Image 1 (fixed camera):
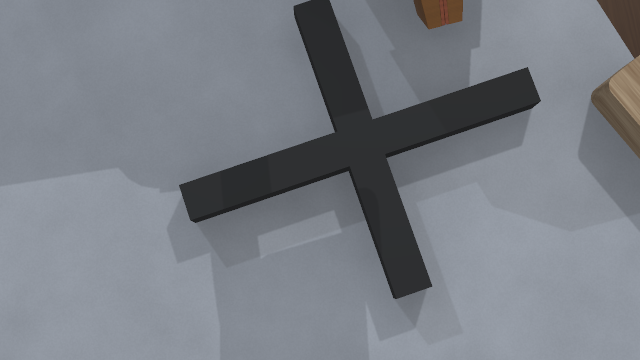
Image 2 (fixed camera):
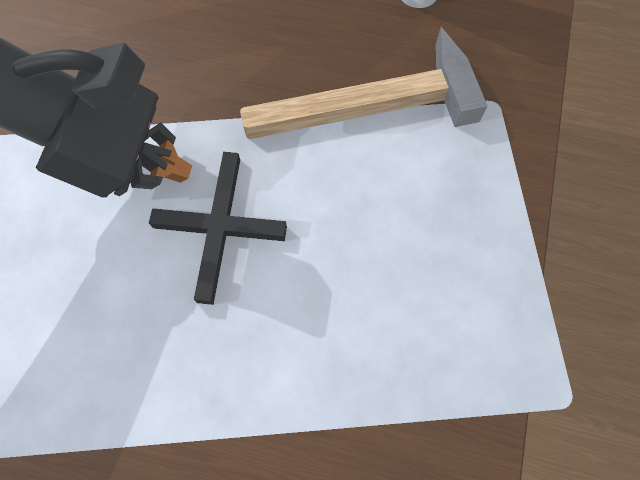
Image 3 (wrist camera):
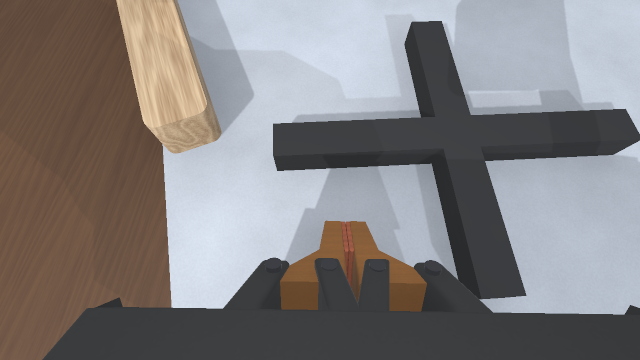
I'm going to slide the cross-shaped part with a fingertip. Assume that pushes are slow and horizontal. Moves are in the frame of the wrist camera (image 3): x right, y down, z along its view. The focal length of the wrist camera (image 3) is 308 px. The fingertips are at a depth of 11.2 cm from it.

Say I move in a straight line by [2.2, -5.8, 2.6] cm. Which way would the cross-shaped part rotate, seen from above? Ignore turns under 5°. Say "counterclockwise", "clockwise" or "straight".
clockwise
